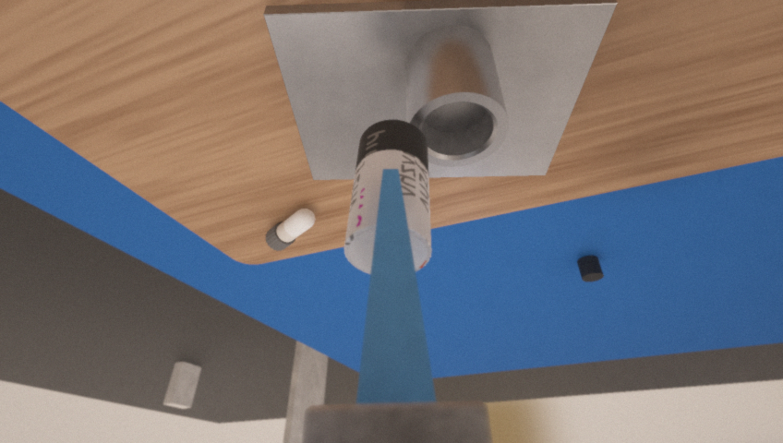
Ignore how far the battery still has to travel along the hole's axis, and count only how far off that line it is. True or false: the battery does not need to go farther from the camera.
True
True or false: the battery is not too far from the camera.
False
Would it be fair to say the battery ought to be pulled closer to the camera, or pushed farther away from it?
pulled
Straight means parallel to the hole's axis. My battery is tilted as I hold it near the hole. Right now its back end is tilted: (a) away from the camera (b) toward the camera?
b
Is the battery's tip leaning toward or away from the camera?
It's leaning away from the camera.
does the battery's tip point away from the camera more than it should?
yes
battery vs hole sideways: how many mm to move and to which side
24 mm, right
